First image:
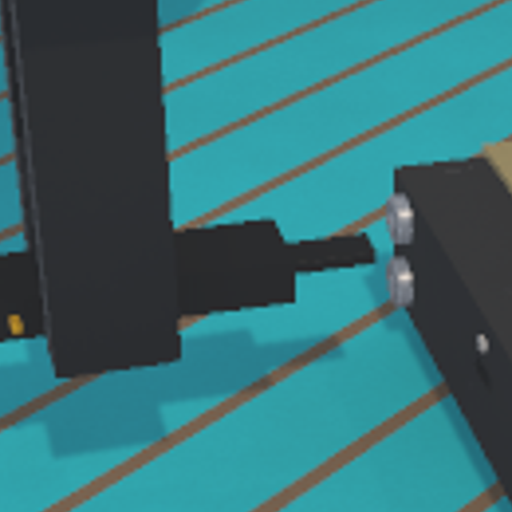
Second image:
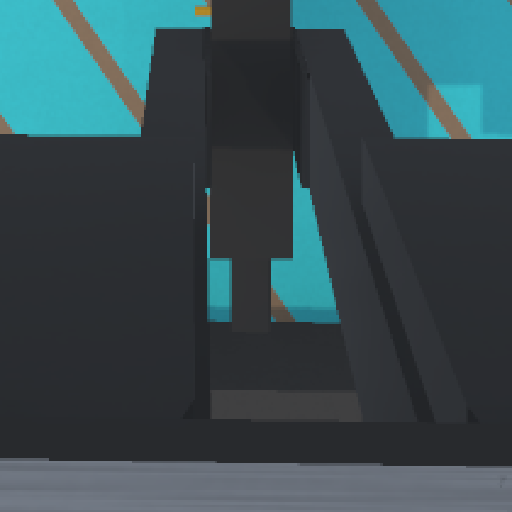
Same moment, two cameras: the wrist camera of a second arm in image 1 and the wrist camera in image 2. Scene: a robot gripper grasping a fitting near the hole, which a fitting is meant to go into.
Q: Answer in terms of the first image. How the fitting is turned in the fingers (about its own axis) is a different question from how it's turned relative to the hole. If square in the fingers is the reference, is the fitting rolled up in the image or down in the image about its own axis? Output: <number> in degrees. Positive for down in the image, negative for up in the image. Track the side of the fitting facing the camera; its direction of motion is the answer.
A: 0

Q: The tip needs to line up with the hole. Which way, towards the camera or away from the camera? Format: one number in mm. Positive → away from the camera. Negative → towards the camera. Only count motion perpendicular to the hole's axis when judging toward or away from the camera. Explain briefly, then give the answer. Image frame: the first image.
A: The first image: tip at x=371, y=248, hole at x=483, y=373
The second image: tip at x=250, y=329, hole at x=139, y=358
Let g be the gap along the axis, d the offset away from the first image's camera, and s the offset downward in the first image
s ≈ -15.6 mm
In the first image it looks 10.2 mm out along the axis: 0.97 g + 0.26 d + 0.01 s = 10.2
In the second image it looks 13.7 mm across the axis (right is positive): 0.87 d - 0.5 s = 13.7
Solving: g = 8.9 mm, d = 6.8 mm
Final answer: -6.8

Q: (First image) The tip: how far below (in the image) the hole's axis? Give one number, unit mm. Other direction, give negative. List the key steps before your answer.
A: Tip at x=371, y=248, hole at x=483, y=373
Gap along the axis ≈ 8.9 mm
Pushed straight in, it lands at x=447, y=237
Its miss has a component of 139.3 px up in the image
Scale that way ≈ 8.95 px/mm
Offset = 139.3 / 8.95 = 15.6 mm
Final answer: -15.6
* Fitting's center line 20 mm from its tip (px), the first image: x=193, y=271
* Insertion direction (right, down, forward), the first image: [0.95, -0.14, 0.29]
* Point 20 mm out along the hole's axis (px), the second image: x=141, y=207
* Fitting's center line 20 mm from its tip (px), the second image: x=250, y=169
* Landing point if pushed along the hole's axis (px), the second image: x=249, y=400

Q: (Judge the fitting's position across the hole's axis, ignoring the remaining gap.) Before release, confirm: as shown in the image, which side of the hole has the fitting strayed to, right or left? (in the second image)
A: Right

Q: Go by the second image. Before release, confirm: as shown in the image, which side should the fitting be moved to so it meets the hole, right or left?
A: Left

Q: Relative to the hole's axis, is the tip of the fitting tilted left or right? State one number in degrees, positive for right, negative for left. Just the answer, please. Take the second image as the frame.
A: 0
